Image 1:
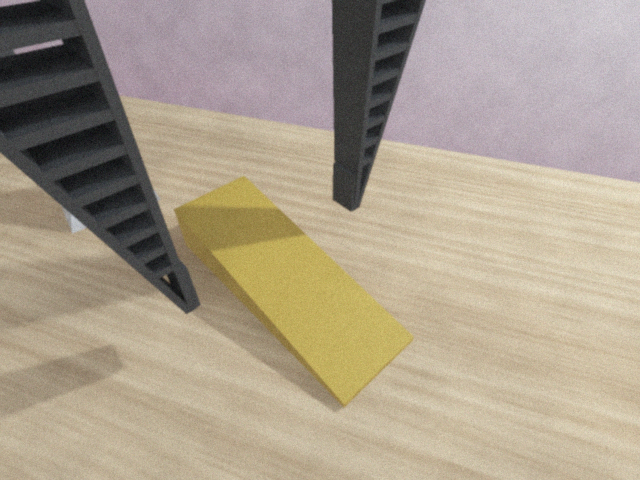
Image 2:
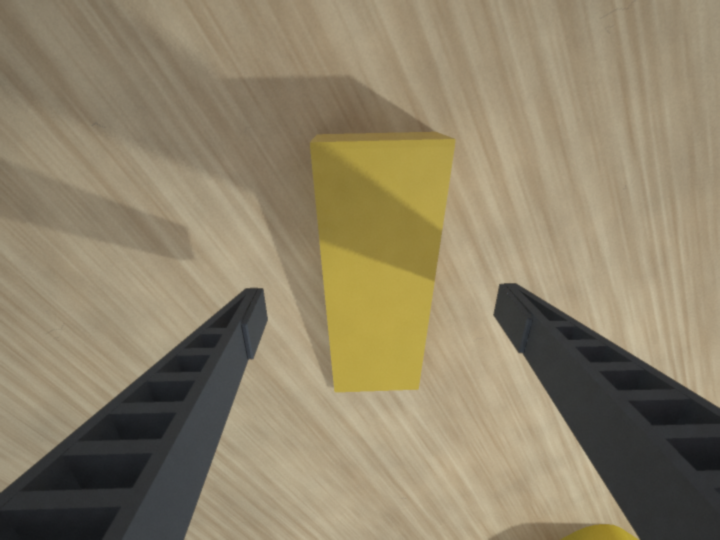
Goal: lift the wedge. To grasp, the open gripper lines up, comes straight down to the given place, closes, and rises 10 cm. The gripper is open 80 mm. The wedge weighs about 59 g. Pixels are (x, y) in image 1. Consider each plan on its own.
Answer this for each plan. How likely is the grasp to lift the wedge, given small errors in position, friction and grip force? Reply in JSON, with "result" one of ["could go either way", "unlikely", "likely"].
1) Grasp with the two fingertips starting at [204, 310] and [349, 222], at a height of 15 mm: {"result": "could go either way"}
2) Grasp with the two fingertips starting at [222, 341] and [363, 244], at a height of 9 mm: {"result": "likely"}
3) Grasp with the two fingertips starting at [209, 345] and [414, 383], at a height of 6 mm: {"result": "unlikely"}
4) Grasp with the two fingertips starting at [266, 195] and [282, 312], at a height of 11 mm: {"result": "unlikely"}
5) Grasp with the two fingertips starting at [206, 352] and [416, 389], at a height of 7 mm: {"result": "unlikely"}
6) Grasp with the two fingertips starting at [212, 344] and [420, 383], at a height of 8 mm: {"result": "unlikely"}
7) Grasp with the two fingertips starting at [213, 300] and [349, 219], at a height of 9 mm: {"result": "likely"}
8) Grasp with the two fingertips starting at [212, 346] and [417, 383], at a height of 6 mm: {"result": "unlikely"}
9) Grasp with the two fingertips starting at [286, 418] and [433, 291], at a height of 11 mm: {"result": "unlikely"}
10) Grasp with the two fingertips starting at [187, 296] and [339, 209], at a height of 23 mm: {"result": "unlikely"}
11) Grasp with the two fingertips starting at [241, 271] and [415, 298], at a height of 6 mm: {"result": "unlikely"}
